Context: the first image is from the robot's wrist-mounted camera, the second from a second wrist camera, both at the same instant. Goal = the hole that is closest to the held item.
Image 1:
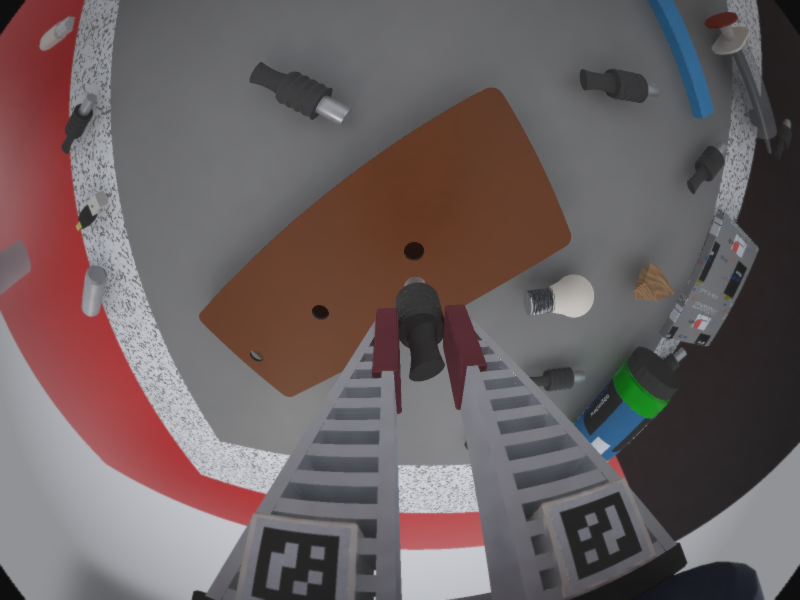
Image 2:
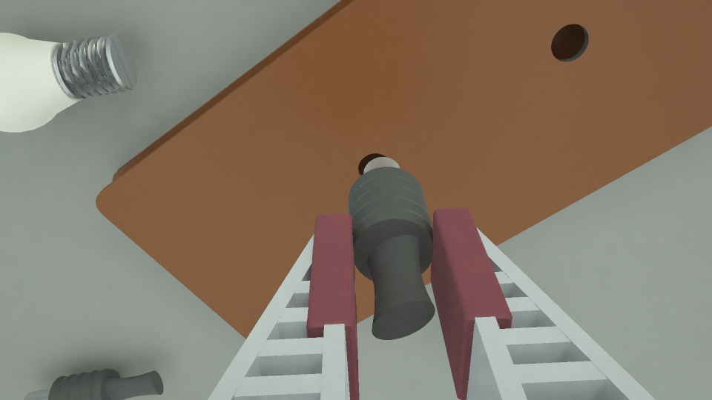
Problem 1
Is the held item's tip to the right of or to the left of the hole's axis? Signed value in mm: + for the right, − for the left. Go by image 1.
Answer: -1

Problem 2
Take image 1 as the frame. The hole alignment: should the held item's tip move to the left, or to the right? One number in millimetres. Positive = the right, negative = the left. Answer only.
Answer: 1

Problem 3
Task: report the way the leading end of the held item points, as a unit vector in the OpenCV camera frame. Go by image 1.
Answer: [-0.02, -0.51, 0.86]

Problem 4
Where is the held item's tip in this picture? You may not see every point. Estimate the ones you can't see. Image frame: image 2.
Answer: x=382, y=172

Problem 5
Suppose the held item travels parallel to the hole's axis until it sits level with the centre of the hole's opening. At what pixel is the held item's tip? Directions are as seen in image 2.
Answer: x=375, y=142

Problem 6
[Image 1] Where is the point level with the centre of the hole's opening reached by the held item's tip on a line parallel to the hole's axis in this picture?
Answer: x=413, y=267

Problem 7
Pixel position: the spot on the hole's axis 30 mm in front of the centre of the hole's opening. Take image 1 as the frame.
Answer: x=417, y=283

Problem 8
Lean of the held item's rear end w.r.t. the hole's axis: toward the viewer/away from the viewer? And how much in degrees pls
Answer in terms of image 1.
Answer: 1 degree toward

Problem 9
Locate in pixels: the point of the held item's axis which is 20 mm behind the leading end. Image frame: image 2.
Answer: x=388, y=219

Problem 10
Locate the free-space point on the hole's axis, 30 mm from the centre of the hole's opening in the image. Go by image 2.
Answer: x=385, y=228

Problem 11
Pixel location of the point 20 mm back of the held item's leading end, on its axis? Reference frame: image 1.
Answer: x=418, y=313

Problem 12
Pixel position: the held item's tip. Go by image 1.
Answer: x=415, y=285

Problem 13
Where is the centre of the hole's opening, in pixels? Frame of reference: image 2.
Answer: x=374, y=168

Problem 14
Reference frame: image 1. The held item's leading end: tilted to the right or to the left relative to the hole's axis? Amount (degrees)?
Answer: 2 degrees left

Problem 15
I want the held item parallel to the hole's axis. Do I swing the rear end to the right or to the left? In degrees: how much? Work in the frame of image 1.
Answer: 2 degrees left

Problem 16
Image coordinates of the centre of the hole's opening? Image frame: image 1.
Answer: x=414, y=251

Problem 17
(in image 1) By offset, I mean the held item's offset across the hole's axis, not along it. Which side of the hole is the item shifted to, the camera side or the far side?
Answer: The far side, 8 mm.

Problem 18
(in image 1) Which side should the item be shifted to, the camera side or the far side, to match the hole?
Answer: The camera side, 8 mm.

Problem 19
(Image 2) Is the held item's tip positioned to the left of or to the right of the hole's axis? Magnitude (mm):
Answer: 2 mm right

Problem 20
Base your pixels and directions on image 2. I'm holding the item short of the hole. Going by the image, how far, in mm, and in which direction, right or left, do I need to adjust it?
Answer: 2 mm, left
